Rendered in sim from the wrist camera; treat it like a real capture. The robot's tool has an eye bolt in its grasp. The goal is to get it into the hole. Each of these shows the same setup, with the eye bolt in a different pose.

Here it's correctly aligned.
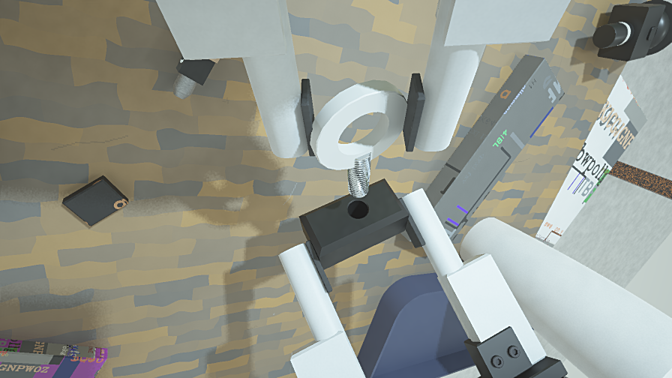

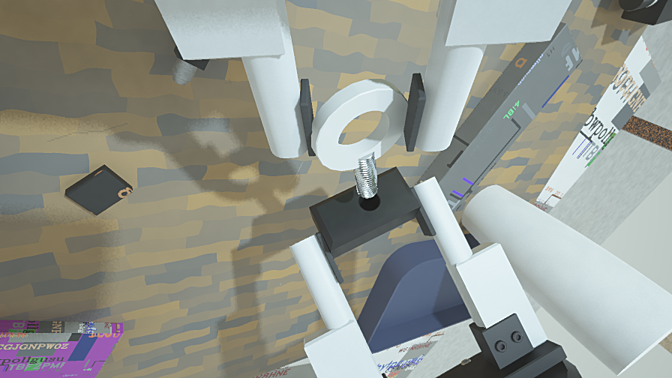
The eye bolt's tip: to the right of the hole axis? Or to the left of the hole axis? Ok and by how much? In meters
Left, 0.001 m

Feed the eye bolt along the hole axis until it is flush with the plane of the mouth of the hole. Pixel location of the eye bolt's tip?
(365,201)

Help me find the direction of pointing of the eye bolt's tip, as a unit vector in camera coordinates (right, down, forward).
[0.13, 0.53, 0.84]

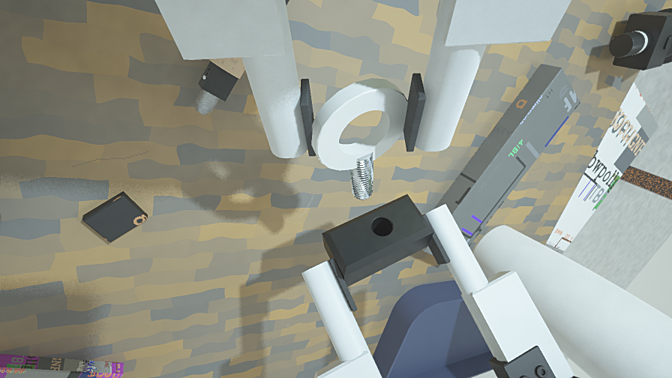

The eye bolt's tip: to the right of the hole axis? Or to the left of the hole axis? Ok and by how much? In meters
Left, 0.009 m

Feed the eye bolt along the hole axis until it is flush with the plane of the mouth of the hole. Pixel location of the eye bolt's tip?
(361,213)

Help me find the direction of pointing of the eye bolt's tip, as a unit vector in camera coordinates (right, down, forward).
[0.07, 0.55, 0.83]

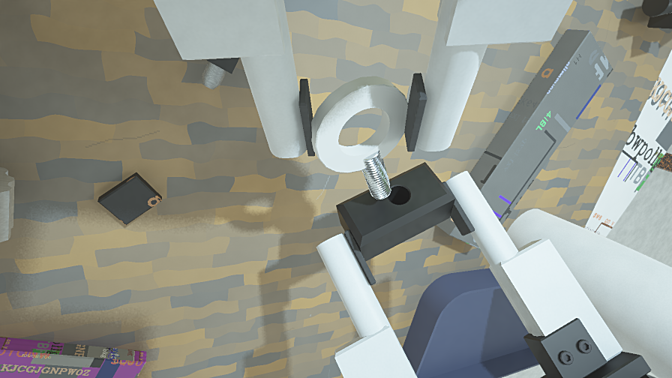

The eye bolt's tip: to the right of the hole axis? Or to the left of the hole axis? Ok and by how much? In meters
Left, 0.007 m

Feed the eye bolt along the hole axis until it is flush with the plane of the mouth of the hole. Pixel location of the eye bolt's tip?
(381,199)

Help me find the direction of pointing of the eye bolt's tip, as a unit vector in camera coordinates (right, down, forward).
[0.27, 0.55, 0.79]

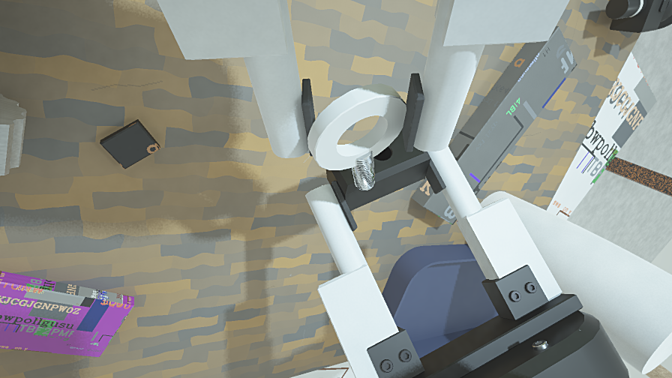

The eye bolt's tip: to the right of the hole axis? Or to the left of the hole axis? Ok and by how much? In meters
Left, 0.006 m

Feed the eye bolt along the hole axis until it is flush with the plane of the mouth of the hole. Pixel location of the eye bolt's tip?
(364,194)

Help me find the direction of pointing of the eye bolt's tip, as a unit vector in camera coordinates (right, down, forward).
[0.13, 0.42, 0.90]

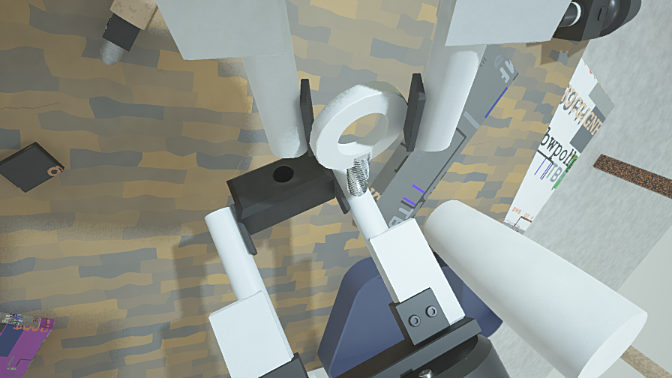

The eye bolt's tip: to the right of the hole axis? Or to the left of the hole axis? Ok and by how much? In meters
Right, 0.028 m

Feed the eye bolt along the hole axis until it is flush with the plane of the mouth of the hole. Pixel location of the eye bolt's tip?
(356,199)

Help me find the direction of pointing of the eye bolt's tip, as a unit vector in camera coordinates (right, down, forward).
[0.03, 0.50, 0.86]

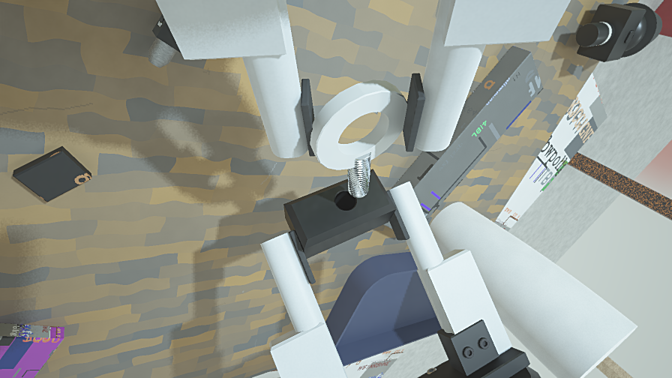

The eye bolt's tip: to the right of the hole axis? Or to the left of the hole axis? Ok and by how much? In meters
Right, 0.004 m

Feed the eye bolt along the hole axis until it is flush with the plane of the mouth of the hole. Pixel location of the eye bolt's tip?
(354,200)

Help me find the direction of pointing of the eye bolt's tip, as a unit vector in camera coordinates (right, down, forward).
[0.04, 0.52, 0.85]

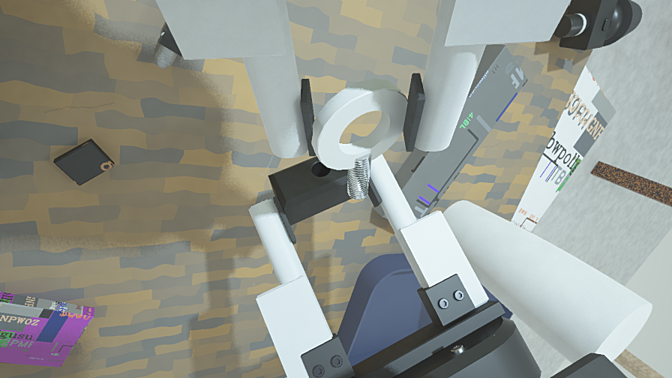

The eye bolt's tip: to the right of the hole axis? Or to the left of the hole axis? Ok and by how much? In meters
Right, 0.015 m

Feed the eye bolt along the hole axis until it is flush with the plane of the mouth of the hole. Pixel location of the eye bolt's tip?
(356,216)

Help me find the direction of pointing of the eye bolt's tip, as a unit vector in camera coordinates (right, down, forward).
[0.02, 0.55, 0.83]
